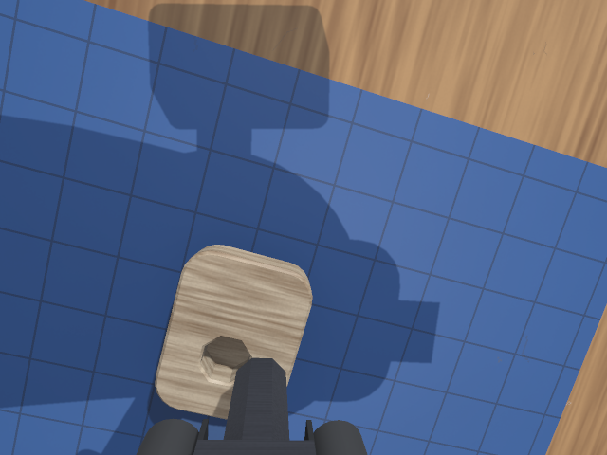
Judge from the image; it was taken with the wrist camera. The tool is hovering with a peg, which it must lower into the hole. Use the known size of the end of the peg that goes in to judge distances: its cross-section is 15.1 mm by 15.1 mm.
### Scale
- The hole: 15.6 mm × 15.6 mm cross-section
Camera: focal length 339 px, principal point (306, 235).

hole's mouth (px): (224, 361)
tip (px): (260, 380)
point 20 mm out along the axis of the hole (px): (212, 398)
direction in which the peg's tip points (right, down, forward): [-0.09, -0.19, 0.98]
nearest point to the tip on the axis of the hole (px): (219, 378)
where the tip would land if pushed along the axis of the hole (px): (262, 363)

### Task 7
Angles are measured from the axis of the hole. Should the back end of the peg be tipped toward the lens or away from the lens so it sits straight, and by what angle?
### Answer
Toward the lens, 2°

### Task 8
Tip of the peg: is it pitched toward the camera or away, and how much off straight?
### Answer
Toward, 2°

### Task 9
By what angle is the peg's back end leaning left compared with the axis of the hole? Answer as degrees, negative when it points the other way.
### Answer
-2
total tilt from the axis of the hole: 3°
